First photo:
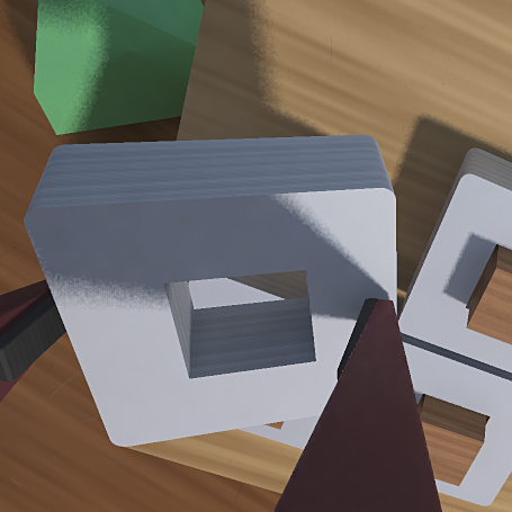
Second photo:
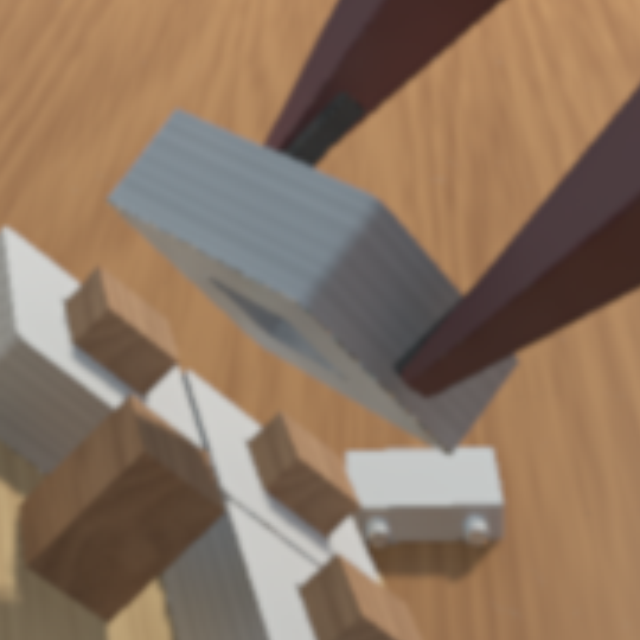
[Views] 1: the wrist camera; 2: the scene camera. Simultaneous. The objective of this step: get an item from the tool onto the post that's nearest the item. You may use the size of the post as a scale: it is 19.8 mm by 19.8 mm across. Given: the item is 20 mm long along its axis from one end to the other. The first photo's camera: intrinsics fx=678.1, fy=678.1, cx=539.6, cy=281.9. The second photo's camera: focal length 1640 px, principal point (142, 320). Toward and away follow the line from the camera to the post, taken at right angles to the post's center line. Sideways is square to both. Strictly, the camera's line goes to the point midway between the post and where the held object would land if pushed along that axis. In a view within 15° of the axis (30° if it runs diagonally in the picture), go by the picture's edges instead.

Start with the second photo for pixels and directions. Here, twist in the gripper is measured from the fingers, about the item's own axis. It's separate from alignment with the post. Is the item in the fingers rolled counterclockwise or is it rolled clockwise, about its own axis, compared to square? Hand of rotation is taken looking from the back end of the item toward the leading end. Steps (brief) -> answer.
Across its leading end, its midline runs from (184, 275) to (383, 388)
Square in the fingers, that would run from (182, 273) to (386, 390)
So it's rolled about 2° clockwise
Answer: Clockwise
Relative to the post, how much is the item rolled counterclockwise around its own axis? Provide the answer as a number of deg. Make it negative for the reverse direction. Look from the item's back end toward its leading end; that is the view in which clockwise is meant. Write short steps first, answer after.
Across its leading end, its midline runs from (184, 275) to (383, 388)
Matched to the post, that would run from (214, 302) to (351, 359)
So it's rolled about 19° counterclockwise
Answer: +19
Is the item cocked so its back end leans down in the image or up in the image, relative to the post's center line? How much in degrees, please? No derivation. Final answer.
9° up
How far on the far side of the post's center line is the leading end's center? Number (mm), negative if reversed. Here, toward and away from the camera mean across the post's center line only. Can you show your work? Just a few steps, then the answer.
The second photo: leading end at (277, 328), post at (177, 451)
The first photo: leading end at (245, 260), post at (307, 231)
Let g be the gap along the axis, d the offset away from the second photo's camera, and s the offset downward in the second photo
s ≈ -3.2 mm
In the second photo it looks 26.1 mm out along the axis: 0.96 g + 0.29 d = 26.1
In the first photo it looks -6.8 mm across the axis (right is positive): 0.96 d - 0.27 s = -6.8
Solving: g = 29.6 mm, d = -8.0 mm
Answer: -8.0
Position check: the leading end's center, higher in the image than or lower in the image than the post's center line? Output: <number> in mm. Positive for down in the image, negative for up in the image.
-3.2
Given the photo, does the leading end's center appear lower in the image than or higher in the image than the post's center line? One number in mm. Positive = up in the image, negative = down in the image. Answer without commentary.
+3.2
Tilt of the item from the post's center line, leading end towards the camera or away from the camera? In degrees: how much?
19° towards
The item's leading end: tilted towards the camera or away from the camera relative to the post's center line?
Towards
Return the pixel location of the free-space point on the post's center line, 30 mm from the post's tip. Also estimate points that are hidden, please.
(298, 334)
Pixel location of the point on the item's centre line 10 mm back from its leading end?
(312, 280)
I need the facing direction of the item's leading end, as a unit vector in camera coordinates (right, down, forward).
[-0.60, 0.80, -0.08]
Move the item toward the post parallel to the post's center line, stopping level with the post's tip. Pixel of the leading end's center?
(155, 447)
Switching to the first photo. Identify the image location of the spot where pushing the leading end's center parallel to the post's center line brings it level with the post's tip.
(291, 199)
